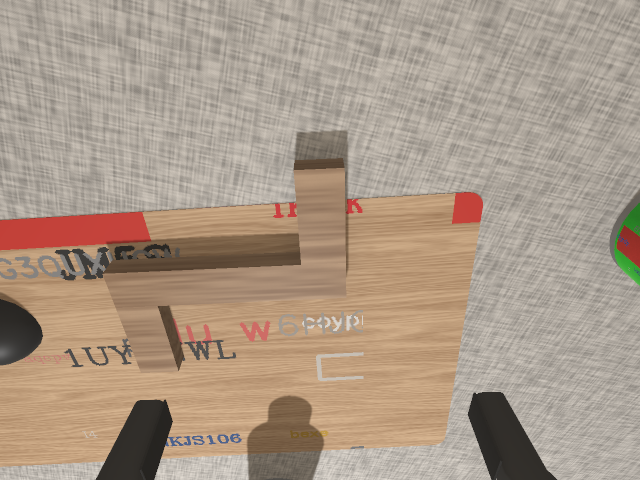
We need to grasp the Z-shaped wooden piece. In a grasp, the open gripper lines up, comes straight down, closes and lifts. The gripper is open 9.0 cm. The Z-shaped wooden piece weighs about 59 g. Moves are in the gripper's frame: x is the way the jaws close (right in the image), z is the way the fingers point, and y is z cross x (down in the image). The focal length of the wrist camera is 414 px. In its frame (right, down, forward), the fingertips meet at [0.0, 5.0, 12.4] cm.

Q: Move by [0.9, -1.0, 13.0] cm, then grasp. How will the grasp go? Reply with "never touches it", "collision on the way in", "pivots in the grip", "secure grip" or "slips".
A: secure grip

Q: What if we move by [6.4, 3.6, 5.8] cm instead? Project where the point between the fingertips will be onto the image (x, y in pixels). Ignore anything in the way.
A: [455, 345]

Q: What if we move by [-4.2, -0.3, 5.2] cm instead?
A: [213, 293]
